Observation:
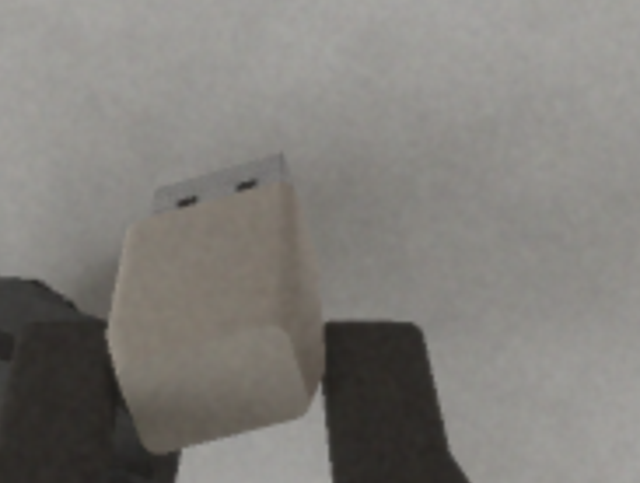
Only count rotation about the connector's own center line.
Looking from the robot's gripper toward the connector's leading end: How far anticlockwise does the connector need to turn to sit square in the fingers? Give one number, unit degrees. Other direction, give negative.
-17

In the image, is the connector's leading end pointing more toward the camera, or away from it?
Away
